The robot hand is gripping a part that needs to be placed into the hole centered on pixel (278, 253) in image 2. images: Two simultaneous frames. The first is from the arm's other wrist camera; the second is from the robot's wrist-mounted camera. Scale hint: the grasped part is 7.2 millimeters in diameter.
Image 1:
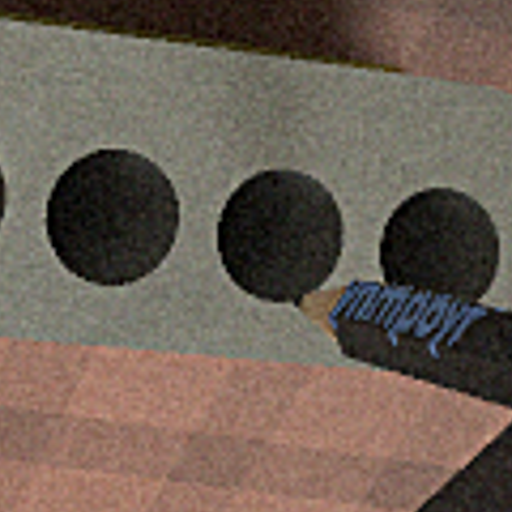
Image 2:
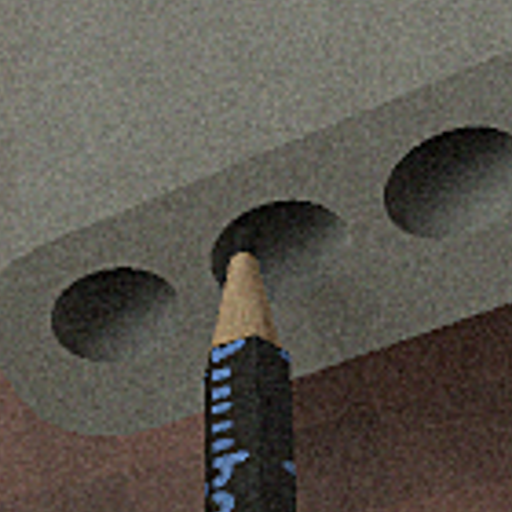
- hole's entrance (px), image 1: [281, 235]
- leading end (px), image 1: [295, 300]
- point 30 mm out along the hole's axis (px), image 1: [399, 257]
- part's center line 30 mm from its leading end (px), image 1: [445, 340]
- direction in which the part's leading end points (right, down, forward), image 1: [-0.40, 0.04, 0.92]
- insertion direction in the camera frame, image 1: [-0.33, 0.06, 0.94]
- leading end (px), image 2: [242, 229]
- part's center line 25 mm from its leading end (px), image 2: [248, 452]
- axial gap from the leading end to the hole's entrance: 1.6 mm
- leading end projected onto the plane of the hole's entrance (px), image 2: [240, 217]
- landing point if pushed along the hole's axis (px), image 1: [289, 299]

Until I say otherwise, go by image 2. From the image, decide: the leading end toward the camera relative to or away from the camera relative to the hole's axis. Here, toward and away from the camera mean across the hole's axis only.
toward

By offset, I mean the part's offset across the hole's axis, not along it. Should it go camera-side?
No.

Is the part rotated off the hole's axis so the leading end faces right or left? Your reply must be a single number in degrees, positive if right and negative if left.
4.6

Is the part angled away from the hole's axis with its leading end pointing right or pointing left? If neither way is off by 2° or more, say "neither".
right

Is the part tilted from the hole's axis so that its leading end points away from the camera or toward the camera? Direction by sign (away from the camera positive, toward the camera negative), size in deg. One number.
-0.5

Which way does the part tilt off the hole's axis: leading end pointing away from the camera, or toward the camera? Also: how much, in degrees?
toward, 0.5°
